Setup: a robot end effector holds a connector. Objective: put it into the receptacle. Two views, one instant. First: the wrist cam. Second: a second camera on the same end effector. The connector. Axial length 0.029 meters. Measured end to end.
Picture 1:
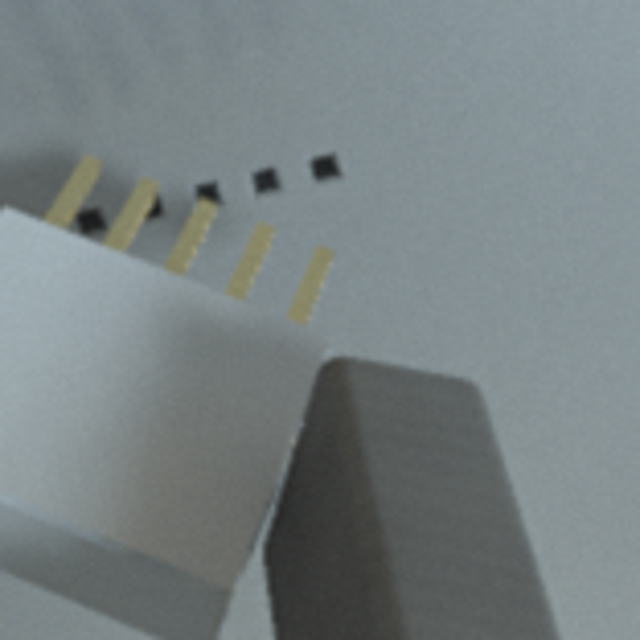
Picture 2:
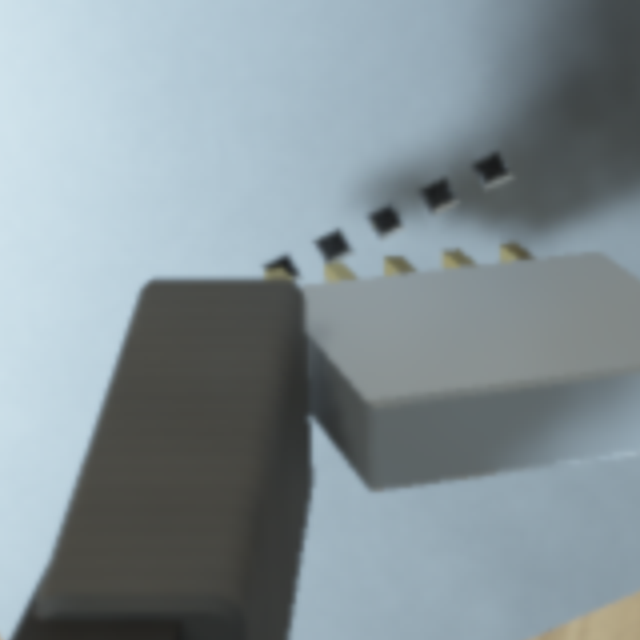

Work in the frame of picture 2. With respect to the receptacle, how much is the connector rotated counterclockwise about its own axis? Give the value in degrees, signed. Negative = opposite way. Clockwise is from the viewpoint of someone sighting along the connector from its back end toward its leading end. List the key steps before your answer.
Across its leading end, its midline runs from [264, 279] to [516, 250]
Matched to the receptacle, that would run from [282, 335] to [501, 194]
So it's rolled about 27° clockwise
Answer: -27
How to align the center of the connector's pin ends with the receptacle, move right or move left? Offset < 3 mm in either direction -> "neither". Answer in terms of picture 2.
neither
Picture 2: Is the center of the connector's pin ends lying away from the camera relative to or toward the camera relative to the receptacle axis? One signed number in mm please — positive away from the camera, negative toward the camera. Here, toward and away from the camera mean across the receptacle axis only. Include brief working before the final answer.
Picture 2: leading end at [392, 264], receptacle at [386, 221]
Picture 1: leading end at [207, 209], receptacle at [206, 196]
Let g be the gap along the axis, d the offset away from picture 2's camera, and s the offset to the right in picture 2
s ≈ 0.7 mm
In picture 2 it looks 2.4 mm out along the axis: 0.4 g + 0.92 d - 0.01 s = 2.4
In picture 1 it looks 0.7 mm out along the axis: 0.5 g - 0.76 d - 0.42 s = 0.7
Solving: g = 3.6 mm, d = 1.1 mm
Answer: 1.1
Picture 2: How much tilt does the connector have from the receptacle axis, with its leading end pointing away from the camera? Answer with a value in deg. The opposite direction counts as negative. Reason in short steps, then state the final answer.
Leading end at [392, 264]
20 mm back along its center line: [501, 367]
If it were straight, that would be at [373, 427]
The difference has a component of 64.0 px toward the camera
At about 17.72 px/mm, that's 64.0 / 17.72 = 3.6 mm
Its back end leans asin(3.6 / 20) = 10° that way, so its leading end points away from the camera
Answer: 10
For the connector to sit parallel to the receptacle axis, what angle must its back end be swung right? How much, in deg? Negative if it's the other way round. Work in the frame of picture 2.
-17
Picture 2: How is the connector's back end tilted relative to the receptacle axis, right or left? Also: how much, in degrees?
right, 17 deg
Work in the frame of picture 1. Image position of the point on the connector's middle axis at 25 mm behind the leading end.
[57, 492]
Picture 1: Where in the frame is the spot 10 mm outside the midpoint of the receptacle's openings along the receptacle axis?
[219, 288]
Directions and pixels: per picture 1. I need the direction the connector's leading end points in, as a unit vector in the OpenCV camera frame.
[0.34, -0.39, 0.85]
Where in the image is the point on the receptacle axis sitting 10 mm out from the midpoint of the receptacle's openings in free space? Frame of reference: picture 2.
[377, 293]
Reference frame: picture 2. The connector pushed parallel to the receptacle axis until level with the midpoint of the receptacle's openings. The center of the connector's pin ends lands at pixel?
[395, 239]
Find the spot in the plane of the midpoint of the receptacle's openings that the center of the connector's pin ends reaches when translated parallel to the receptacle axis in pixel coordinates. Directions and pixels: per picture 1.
[202, 177]
